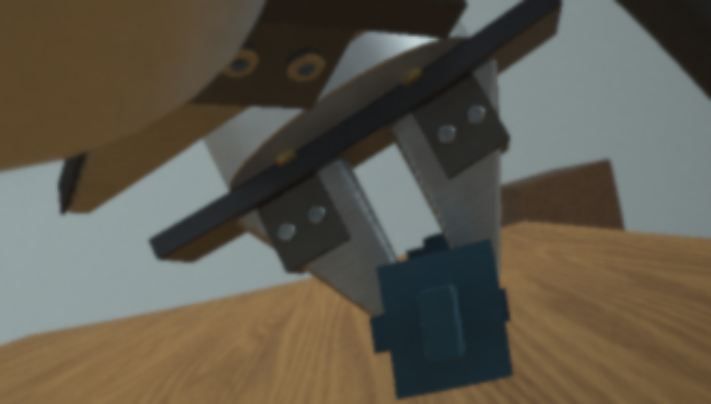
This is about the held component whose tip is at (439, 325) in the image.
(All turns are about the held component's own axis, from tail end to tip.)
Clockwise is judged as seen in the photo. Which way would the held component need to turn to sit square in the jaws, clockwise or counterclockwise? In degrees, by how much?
counterclockwise, 16°
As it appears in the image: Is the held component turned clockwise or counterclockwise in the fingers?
clockwise
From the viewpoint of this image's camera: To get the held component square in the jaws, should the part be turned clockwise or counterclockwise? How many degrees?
counterclockwise, 16°
